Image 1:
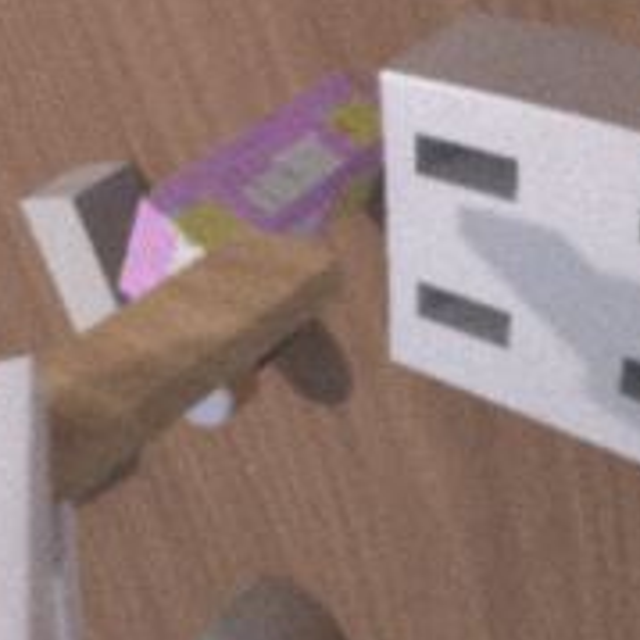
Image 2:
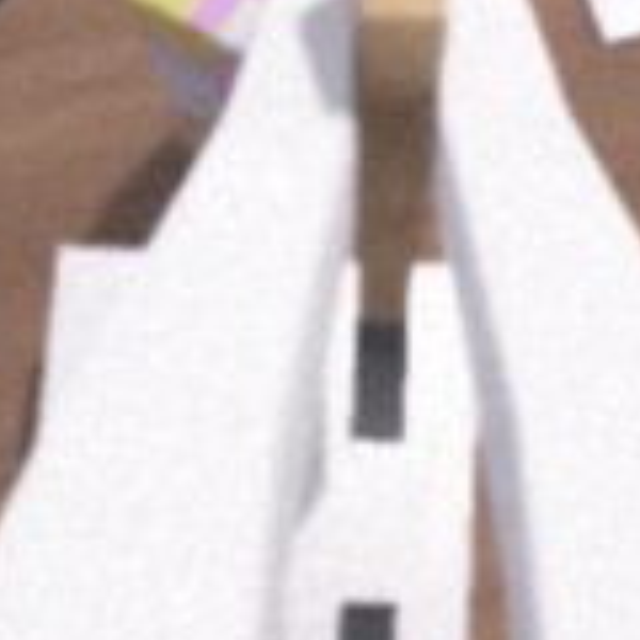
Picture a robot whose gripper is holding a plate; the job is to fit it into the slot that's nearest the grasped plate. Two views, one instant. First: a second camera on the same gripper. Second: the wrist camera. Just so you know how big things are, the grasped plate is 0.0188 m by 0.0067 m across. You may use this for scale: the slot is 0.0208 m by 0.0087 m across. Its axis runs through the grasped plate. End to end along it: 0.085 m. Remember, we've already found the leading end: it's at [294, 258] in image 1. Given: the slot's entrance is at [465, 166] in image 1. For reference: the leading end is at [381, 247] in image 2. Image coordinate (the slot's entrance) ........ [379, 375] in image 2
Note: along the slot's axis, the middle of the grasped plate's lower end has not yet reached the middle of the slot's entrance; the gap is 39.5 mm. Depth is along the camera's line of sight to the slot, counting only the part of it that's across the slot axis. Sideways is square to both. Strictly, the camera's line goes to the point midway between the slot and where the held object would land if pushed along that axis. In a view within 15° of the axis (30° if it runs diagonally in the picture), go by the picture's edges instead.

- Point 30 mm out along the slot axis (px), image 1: [374, 246]
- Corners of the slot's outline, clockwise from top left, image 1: [414, 131], [518, 159], [517, 204], [415, 174]
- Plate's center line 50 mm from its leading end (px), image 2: [393, 89]
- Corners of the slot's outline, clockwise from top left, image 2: [353, 305], [412, 308], [406, 445], [346, 442]
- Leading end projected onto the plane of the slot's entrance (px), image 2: [384, 319]
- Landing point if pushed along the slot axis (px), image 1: [423, 154]
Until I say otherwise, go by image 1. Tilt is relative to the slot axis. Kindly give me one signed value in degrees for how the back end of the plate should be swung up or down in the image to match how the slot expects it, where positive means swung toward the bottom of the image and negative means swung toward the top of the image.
+2.5°
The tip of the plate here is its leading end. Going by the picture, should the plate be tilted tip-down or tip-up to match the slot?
tip-up
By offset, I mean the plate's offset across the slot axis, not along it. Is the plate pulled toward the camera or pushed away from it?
pushed
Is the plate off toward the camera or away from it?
away
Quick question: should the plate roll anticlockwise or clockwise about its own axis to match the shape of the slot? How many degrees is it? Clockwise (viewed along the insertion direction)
Clockwise, 2.5°
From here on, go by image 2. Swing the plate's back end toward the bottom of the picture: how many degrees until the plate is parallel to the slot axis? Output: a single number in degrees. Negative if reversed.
1.8
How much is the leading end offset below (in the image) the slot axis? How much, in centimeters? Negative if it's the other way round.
-0.85
